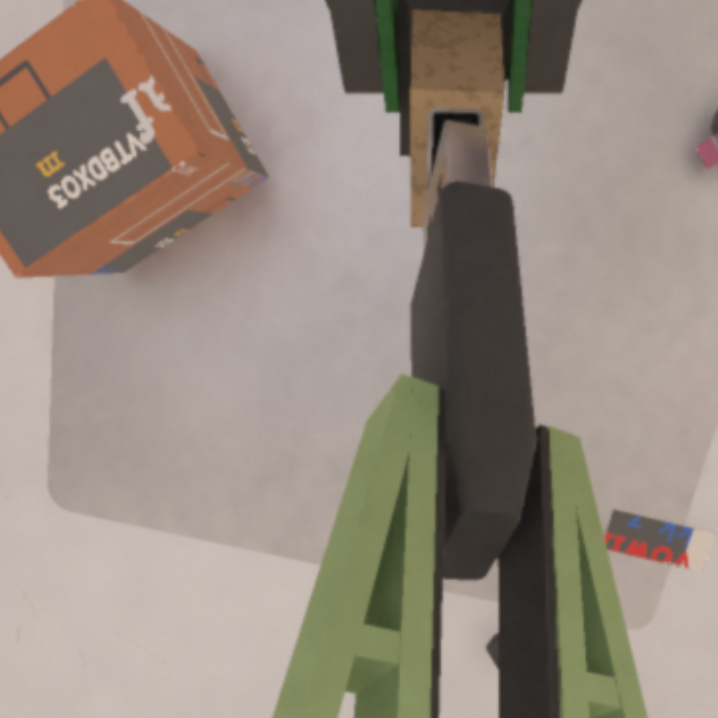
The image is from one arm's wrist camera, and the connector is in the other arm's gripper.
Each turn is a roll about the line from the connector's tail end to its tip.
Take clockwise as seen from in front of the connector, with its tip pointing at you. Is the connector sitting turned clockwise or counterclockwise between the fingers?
Clockwise

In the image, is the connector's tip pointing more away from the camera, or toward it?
Away

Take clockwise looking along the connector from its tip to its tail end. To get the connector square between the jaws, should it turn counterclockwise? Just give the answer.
Yes

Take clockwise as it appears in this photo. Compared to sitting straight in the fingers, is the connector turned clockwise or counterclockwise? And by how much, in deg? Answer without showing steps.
Counterclockwise, 15°

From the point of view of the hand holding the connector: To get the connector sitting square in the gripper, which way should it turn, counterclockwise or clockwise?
Clockwise
